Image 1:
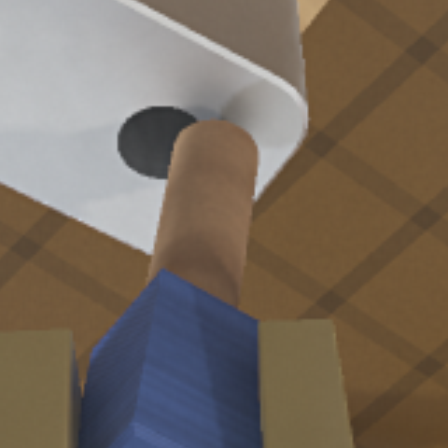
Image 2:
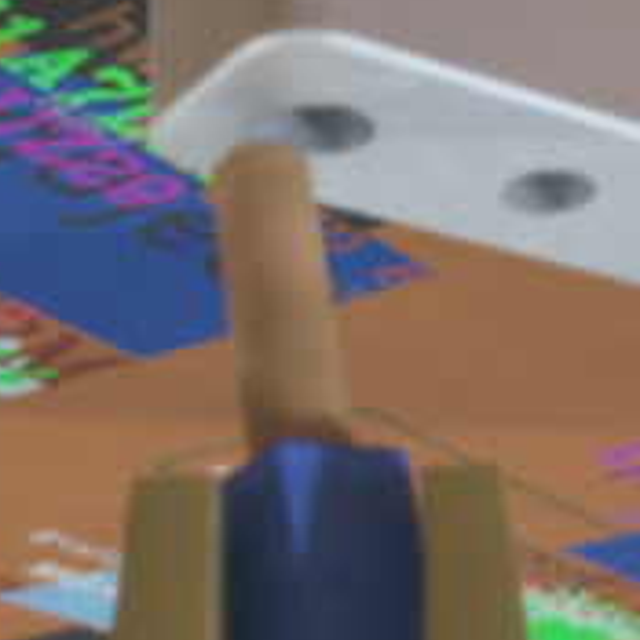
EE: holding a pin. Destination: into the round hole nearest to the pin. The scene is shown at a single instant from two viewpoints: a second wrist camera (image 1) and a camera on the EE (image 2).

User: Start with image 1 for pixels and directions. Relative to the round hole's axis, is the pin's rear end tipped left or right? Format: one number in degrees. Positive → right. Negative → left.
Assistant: -7
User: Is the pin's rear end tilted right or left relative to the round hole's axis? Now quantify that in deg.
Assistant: left, 7°
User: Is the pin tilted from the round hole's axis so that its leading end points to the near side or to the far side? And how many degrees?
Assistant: near side, 1°
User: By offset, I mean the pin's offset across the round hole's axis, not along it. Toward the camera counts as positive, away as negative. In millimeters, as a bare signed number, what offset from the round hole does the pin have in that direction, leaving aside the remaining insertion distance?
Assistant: 0.6
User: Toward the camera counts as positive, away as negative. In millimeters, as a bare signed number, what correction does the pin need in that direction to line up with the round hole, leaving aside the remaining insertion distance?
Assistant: -0.6
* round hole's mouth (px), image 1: (162, 142)
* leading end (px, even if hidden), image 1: (217, 148)
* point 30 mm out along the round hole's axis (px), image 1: (160, 401)
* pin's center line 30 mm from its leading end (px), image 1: (172, 414)
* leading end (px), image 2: (257, 158)
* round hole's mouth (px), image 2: (322, 130)
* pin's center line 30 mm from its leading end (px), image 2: (321, 585)
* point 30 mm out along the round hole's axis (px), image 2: (333, 560)
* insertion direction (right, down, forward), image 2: [-0.05, -0.93, 0.38]
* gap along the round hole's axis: 1.7 mm
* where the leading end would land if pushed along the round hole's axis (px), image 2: (257, 135)
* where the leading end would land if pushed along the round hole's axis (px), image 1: (217, 135)
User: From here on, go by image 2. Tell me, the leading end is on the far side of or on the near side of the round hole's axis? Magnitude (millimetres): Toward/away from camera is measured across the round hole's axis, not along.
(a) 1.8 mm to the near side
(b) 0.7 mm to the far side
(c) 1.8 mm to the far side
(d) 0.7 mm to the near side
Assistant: b
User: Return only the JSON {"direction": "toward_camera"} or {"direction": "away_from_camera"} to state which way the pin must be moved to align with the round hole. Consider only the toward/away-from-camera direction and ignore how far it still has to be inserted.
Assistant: {"direction": "toward_camera"}
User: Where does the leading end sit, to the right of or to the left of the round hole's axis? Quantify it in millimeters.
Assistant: left, 4.3 mm
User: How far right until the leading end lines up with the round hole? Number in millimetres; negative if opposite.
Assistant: 4.3
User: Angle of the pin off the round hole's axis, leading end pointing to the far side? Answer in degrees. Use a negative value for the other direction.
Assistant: 1
